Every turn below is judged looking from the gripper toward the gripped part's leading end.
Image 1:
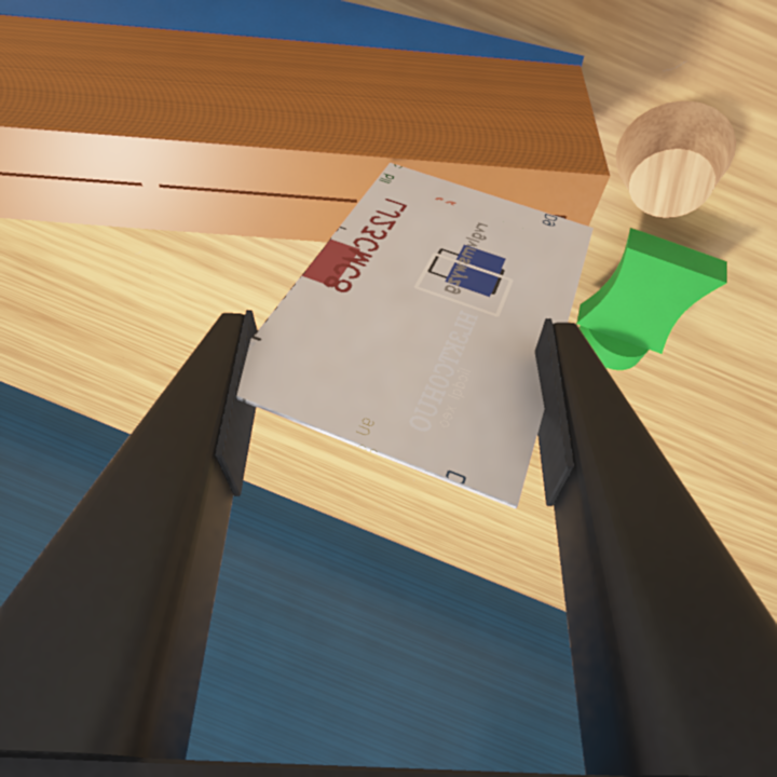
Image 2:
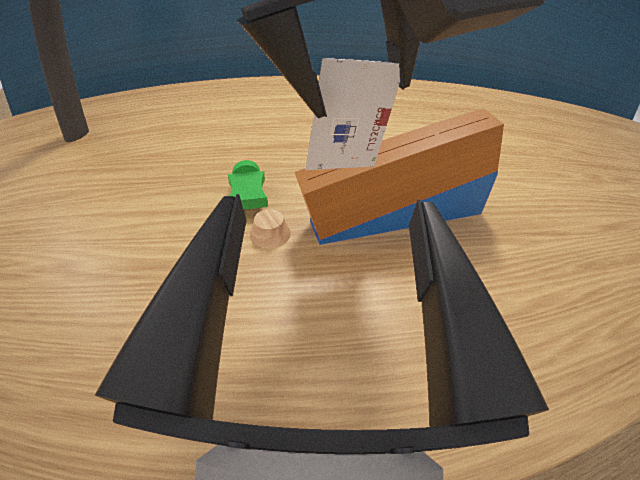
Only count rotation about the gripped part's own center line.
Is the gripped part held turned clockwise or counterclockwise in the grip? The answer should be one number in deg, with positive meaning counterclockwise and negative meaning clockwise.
-7
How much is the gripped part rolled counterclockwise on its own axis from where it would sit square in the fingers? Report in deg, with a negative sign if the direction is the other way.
-7
